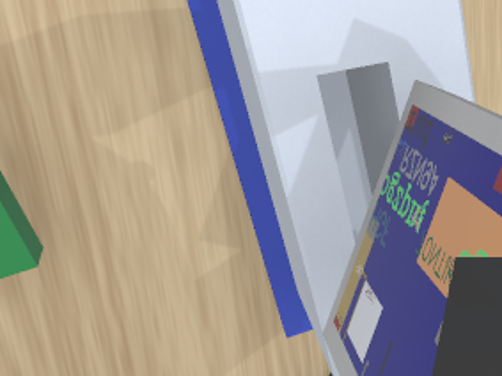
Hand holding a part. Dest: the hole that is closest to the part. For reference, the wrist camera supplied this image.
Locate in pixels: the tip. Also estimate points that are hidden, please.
(388,214)
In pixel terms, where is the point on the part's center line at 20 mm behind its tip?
(412,242)
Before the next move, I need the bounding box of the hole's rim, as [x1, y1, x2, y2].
[316, 61, 436, 336]
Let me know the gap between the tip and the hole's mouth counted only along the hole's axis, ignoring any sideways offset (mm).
8.0
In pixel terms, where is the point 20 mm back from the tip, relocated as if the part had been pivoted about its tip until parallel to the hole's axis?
(415,246)
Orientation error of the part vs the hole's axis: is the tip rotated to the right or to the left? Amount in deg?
1 degree right
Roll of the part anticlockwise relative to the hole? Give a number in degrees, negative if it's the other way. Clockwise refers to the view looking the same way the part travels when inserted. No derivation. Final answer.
-31
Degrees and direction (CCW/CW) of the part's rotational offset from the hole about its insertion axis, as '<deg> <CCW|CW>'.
31 CW
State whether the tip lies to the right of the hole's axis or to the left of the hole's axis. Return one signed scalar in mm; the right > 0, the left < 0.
-0.6
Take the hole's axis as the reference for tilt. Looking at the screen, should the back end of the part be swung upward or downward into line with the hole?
downward
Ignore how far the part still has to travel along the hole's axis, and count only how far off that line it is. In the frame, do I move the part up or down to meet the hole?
down
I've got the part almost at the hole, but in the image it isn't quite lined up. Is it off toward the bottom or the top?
top
